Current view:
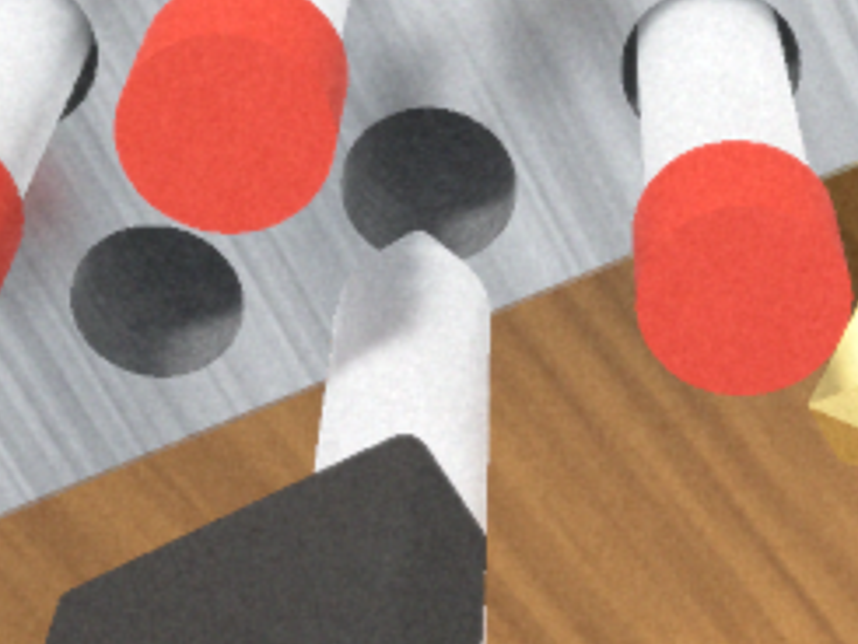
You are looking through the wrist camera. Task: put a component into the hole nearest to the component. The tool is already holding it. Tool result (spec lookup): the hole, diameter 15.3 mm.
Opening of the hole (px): (428, 187)
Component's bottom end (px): (418, 247)
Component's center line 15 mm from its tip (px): (411, 338)
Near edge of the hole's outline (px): (438, 107)
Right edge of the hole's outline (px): (516, 196)
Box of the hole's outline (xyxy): [340, 107, 517, 265]
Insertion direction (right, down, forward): [0.00, -0.34, 0.94]
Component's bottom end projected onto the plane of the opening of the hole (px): (420, 229)
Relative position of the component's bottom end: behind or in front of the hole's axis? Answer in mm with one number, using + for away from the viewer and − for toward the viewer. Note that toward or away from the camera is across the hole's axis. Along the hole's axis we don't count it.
4.1
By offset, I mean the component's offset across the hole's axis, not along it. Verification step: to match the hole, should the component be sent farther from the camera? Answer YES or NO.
NO
